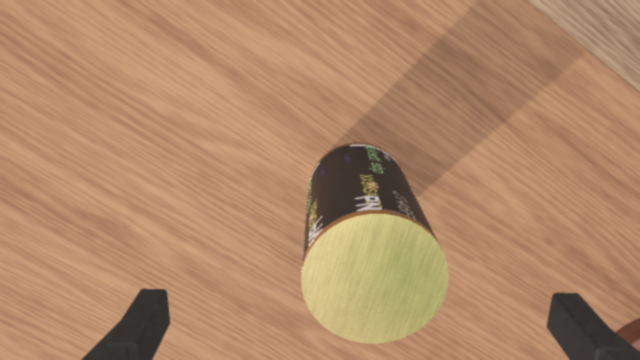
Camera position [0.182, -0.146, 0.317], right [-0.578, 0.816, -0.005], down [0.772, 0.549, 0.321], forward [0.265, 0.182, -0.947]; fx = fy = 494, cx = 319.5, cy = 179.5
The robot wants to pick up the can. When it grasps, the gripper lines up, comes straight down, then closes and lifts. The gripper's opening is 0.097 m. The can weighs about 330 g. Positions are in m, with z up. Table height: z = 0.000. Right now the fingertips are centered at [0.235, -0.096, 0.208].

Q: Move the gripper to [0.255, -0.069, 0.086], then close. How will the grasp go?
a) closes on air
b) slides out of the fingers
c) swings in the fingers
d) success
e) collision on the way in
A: d

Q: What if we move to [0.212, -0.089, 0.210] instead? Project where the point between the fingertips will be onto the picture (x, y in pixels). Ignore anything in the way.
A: [441, 262]

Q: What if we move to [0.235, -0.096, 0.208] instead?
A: [361, 310]

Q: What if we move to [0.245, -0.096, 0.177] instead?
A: [332, 275]

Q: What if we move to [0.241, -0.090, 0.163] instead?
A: [354, 256]
